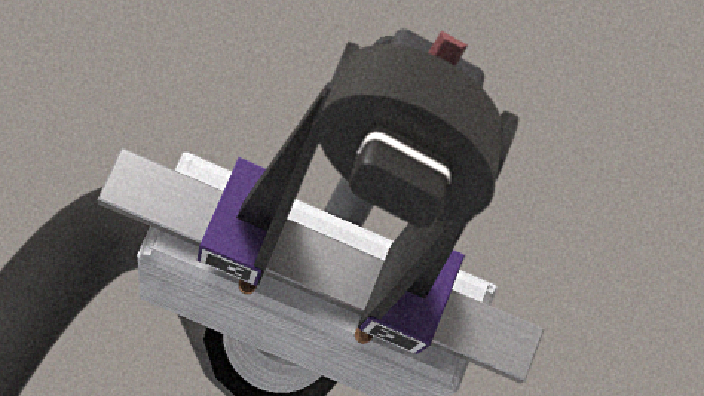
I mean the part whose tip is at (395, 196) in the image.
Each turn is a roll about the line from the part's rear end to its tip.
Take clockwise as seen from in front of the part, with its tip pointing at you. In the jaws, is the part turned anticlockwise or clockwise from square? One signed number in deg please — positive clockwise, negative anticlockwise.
+5

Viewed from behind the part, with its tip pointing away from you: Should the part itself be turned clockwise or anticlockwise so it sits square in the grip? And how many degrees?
5 degrees clockwise

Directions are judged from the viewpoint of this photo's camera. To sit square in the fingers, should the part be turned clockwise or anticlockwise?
Anticlockwise

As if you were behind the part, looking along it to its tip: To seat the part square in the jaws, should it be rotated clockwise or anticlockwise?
Clockwise
